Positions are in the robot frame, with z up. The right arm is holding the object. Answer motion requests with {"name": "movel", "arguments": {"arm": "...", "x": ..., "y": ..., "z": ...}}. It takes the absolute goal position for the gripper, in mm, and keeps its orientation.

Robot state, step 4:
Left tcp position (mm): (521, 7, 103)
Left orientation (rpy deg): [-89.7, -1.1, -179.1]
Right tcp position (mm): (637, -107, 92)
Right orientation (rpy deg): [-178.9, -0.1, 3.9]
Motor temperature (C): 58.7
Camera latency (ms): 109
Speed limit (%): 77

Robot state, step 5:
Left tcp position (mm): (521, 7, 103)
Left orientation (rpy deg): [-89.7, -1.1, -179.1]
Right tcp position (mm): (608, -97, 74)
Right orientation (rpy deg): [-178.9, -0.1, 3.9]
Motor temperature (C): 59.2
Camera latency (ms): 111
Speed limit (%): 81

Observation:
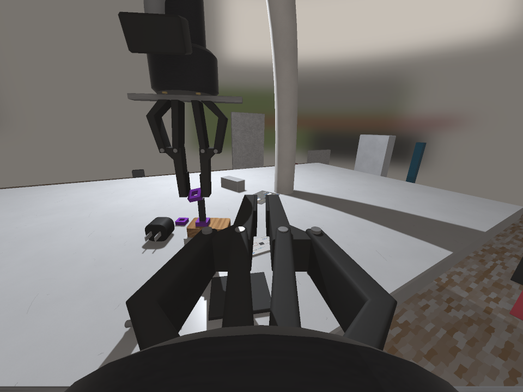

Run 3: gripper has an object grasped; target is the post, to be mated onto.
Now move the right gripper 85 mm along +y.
{"name": "movel", "arguments": {"arm": "right", "x": 608, "y": -12, "z": 74}}
